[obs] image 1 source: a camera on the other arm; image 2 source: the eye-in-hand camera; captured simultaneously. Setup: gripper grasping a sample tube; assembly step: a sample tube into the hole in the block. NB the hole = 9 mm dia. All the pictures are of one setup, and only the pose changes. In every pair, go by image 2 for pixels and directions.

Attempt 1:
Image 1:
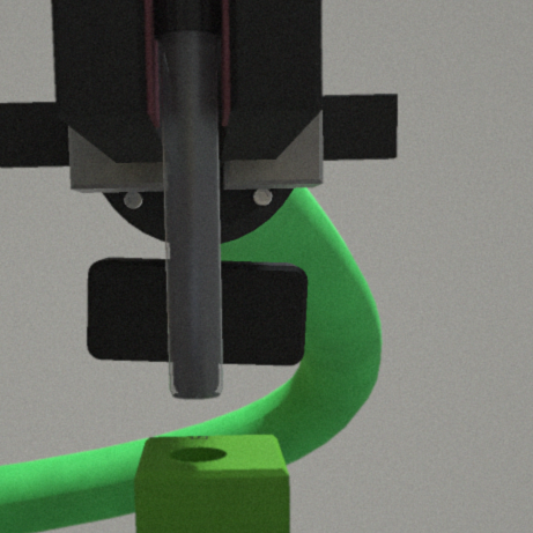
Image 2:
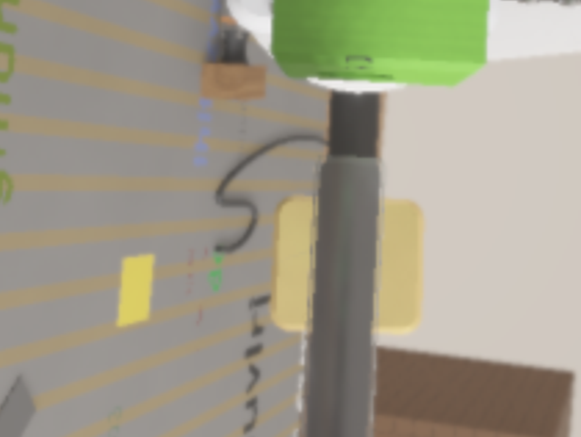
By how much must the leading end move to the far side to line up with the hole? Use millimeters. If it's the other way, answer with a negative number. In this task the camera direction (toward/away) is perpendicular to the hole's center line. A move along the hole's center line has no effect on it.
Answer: 0
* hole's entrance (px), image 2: [355, 75]

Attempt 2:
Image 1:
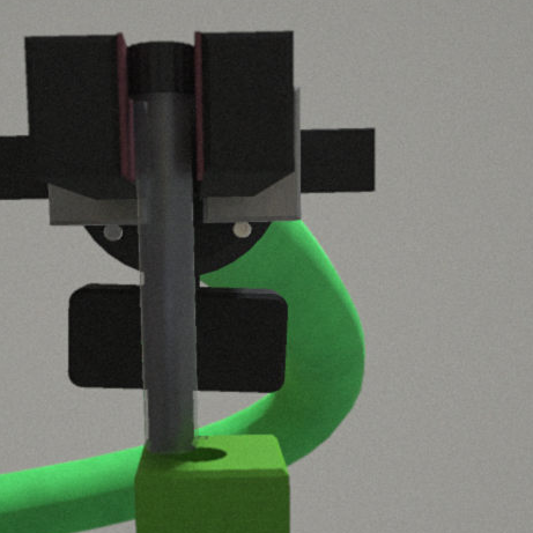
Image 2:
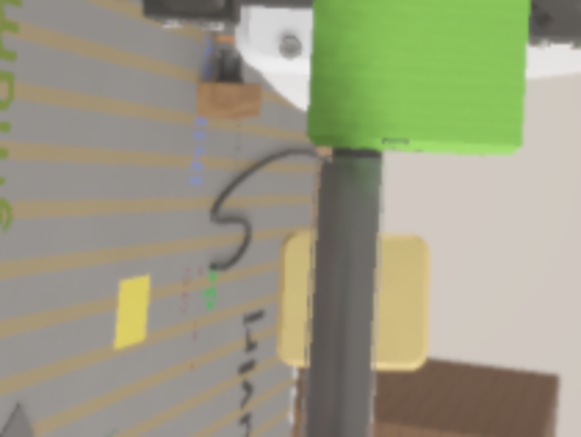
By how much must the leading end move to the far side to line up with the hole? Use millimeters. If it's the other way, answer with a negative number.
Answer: 0
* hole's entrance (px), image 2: [386, 149]

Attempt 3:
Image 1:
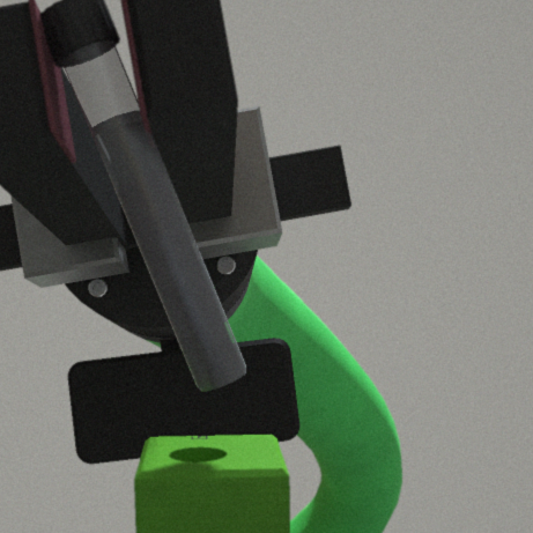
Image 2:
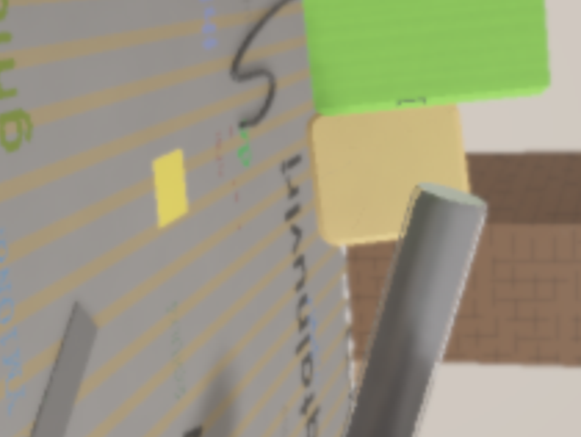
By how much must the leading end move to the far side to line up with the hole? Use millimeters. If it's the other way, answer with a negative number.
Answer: 1
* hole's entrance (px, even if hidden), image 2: [402, 93]
